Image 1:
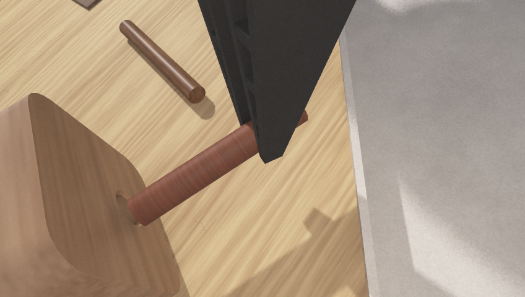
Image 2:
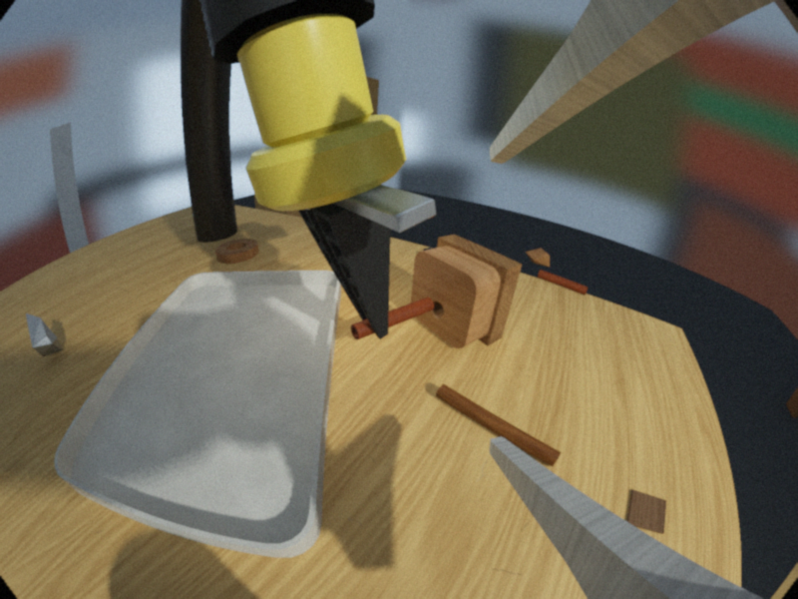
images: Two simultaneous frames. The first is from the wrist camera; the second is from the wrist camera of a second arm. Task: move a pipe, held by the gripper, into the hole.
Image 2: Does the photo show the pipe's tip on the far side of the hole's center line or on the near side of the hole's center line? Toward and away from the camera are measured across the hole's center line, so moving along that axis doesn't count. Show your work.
Image 2: leading end at [428, 304], hole at [437, 310]
Image 1: leading end at [138, 212], hole at [129, 207]
Let g be the gap along the axis, d the offset away from image 2's camera, and s the offset downward in image 2
s ≈ -6.0 mm
In image 2 it looks 4.0 mm out along the axis: 0.78 g + 0.63 d + 0.01 s = 4.0
In image 1 it looks 2.5 mm across the axis (down is positive): 1.0 d - 0.09 s = 2.5
Solving: g = 3.6 mm, d = 2.0 mm
=> far side
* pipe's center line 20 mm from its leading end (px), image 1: [193, 176]
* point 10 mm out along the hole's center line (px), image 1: [156, 191]
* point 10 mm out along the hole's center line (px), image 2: [426, 314]
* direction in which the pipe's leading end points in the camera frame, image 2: [0.79, -0.27, 0.55]
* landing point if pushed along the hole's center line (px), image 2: [432, 302]
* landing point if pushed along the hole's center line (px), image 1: [128, 218]
